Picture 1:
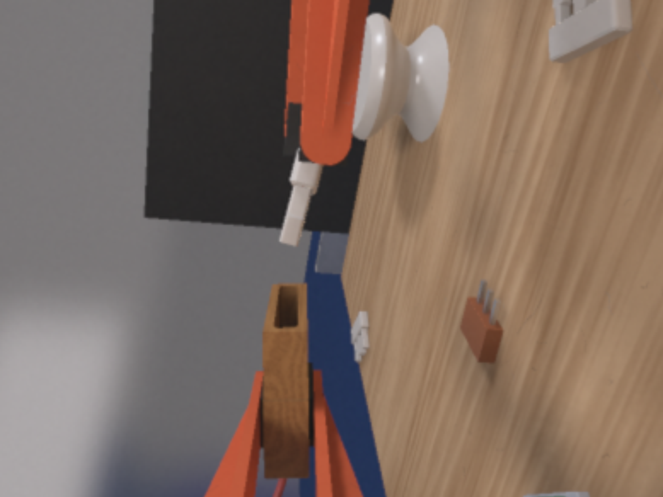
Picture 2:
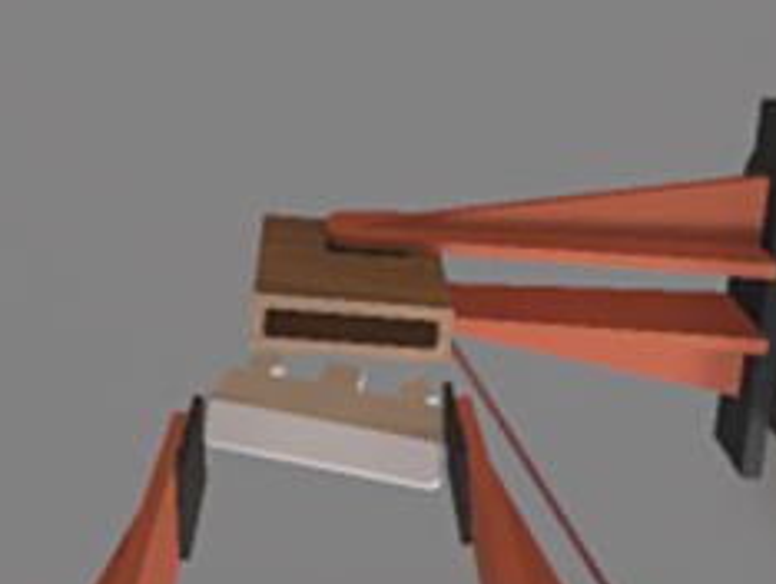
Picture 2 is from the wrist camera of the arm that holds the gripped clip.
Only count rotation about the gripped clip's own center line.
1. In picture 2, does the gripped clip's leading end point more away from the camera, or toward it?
away
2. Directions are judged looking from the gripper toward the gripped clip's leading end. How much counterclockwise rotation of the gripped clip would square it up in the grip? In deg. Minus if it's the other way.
10.8
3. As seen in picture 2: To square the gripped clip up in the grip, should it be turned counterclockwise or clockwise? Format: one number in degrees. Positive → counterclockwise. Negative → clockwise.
10.8
